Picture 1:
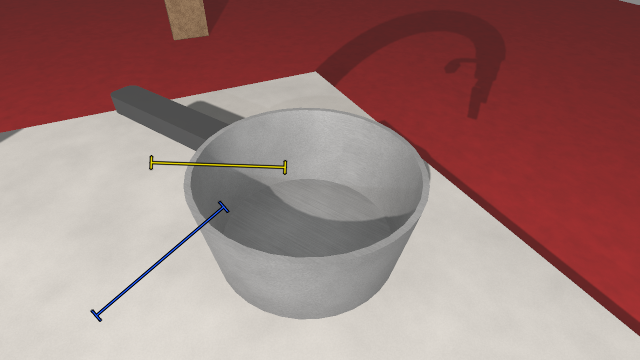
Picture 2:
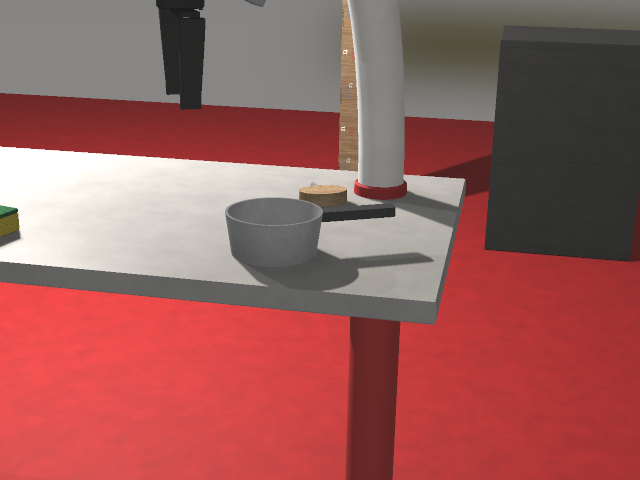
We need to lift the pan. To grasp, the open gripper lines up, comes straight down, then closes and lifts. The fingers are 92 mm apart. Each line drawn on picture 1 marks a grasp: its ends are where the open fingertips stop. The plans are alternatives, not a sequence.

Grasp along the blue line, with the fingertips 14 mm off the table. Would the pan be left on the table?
Yes

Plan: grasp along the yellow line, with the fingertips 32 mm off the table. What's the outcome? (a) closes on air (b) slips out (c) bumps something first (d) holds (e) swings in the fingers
e
